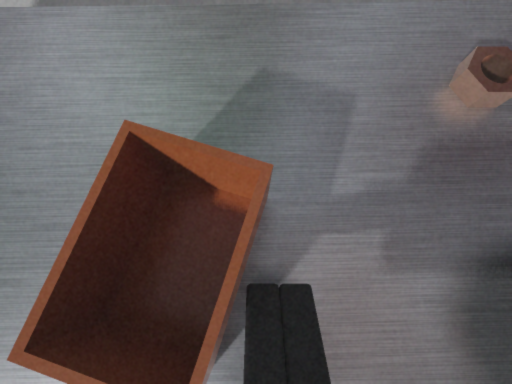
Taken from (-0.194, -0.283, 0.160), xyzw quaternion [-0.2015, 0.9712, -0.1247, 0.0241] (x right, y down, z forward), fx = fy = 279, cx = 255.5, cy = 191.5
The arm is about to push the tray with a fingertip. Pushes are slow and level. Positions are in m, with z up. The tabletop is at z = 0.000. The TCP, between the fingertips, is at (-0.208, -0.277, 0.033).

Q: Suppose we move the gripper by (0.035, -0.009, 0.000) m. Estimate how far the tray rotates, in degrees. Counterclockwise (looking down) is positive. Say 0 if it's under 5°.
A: 18
